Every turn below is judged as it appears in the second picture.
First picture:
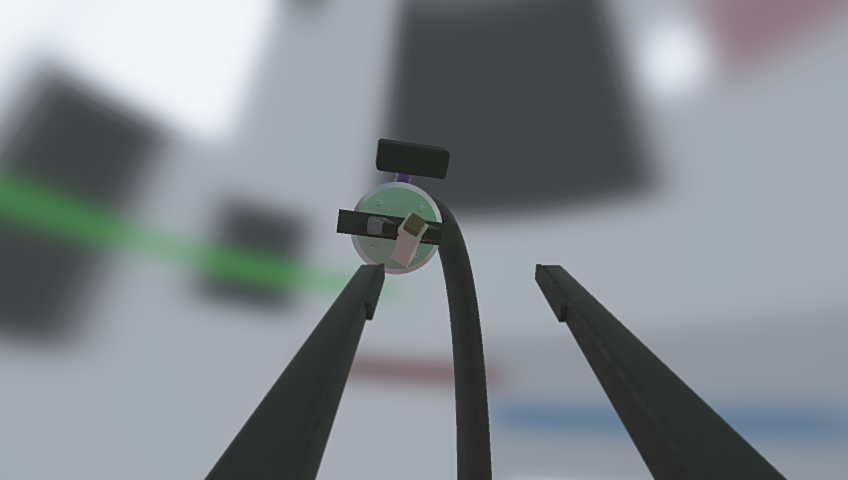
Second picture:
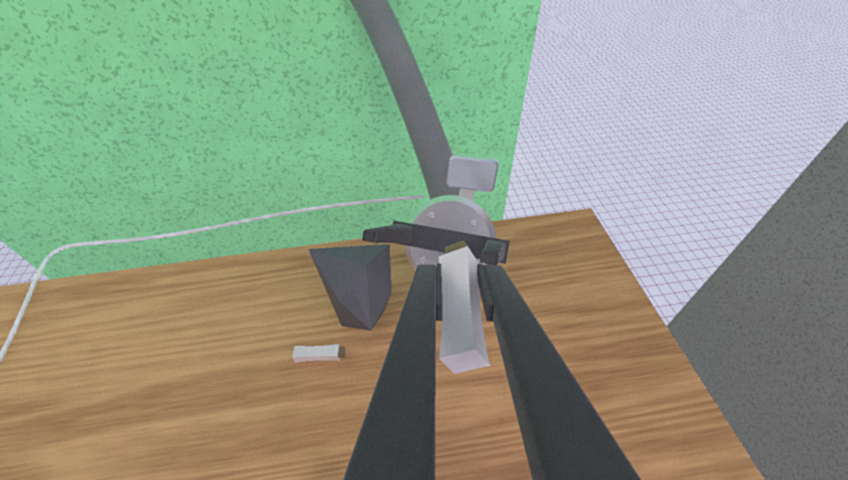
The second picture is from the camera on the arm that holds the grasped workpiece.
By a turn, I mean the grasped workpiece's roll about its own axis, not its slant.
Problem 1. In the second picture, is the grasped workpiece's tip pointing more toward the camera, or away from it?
away
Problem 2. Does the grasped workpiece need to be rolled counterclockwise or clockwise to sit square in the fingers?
clockwise
